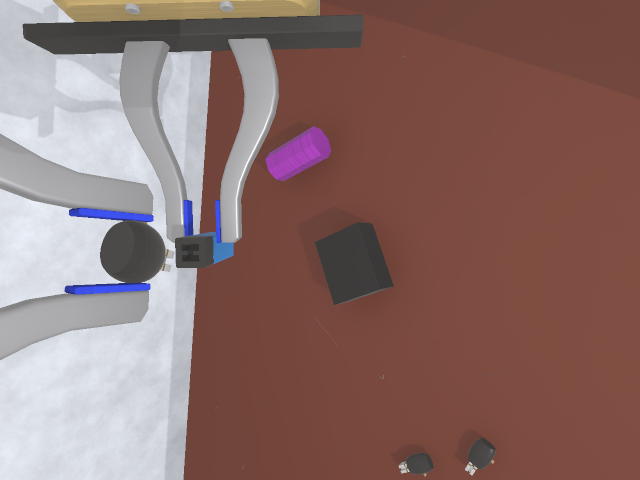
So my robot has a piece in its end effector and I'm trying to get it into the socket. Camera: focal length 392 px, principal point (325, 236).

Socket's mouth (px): (190, 252)
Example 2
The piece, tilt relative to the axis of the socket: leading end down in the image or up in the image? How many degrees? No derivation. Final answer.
Down, 11.7 degrees
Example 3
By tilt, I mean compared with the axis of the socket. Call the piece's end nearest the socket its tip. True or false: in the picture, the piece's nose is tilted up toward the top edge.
False
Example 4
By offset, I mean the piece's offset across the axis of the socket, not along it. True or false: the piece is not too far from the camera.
True
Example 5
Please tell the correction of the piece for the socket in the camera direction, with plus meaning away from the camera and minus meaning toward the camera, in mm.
+3.0 mm
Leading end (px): (162, 260)
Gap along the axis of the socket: 29.3 mm
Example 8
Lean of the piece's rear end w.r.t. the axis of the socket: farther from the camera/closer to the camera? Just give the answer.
Closer
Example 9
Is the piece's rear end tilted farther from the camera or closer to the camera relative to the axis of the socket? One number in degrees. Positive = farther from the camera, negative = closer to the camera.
-8.0
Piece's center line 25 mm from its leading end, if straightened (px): (115, 273)
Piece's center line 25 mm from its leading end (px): (124, 249)
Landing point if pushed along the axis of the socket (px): (197, 250)
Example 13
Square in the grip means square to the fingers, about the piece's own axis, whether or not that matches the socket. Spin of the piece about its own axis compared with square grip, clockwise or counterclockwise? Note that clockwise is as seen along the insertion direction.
Clockwise
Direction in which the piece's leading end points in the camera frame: [-0.04, 0.17, 0.99]
